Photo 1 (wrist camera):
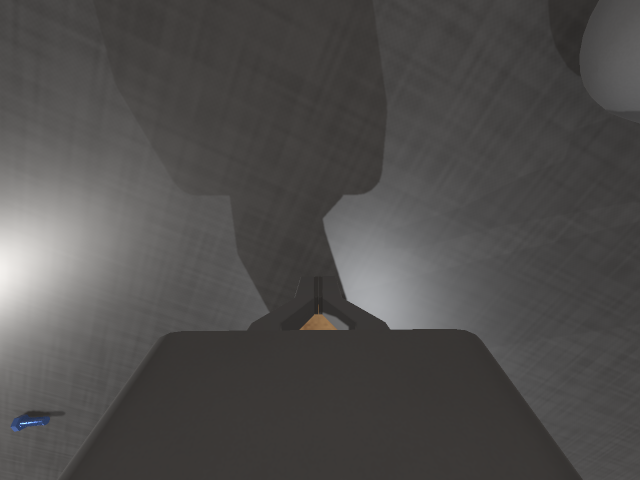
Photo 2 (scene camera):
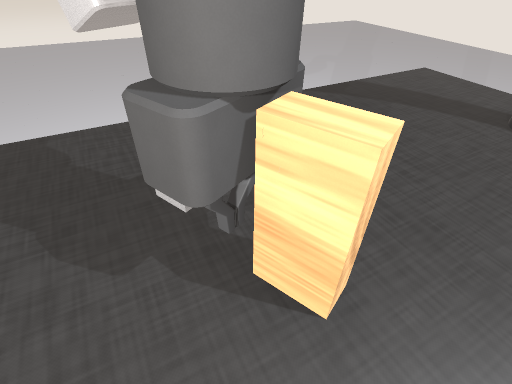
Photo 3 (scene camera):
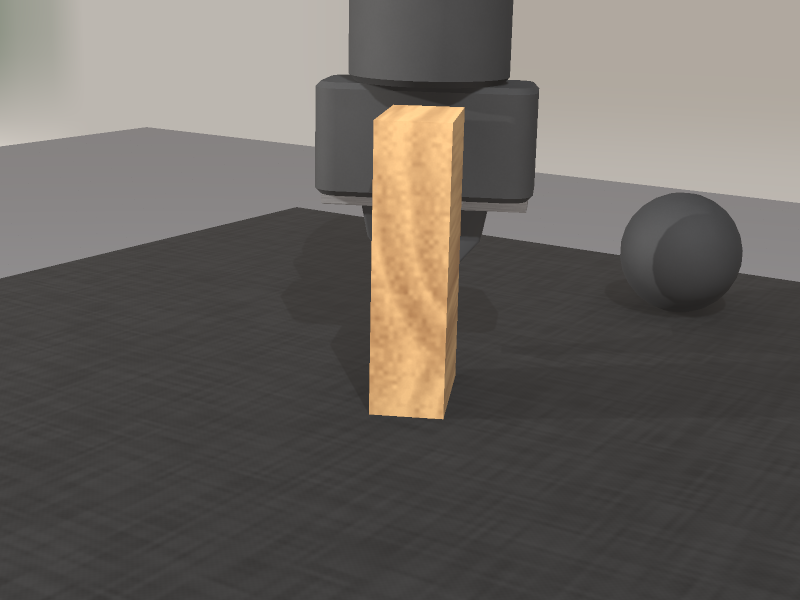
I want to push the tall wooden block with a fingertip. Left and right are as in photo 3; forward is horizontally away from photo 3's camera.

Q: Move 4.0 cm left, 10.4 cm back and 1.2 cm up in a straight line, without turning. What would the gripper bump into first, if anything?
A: The tall wooden block
